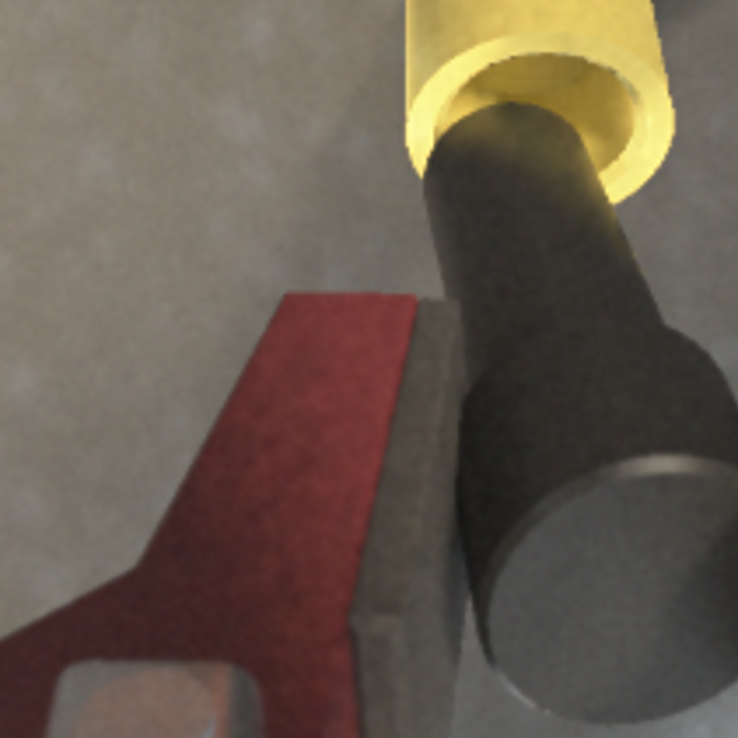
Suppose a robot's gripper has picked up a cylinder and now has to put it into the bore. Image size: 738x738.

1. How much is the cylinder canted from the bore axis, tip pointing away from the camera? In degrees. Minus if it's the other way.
+18

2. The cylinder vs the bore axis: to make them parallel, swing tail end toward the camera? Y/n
No

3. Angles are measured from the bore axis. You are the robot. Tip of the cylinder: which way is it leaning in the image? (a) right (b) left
b

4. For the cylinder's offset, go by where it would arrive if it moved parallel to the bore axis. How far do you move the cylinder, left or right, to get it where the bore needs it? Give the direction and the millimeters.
2.9 mm right

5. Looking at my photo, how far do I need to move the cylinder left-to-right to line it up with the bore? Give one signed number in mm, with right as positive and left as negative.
+2.9 mm

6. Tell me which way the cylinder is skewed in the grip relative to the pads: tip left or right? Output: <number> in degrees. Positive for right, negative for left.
-13

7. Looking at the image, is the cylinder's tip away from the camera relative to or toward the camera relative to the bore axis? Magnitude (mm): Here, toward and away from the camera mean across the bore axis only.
0.0 mm
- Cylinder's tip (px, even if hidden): (505, 174)
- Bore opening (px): (541, 133)
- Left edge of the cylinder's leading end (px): (434, 184)
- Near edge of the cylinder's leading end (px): (496, 109)
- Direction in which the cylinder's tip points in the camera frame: [-0.22, -0.39, 0.89]
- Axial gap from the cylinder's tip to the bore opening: 3.9 mm
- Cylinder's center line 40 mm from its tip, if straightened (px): (548, 715)
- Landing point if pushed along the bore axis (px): (502, 136)
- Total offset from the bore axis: 2.9 mm
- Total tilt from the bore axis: 19 deg
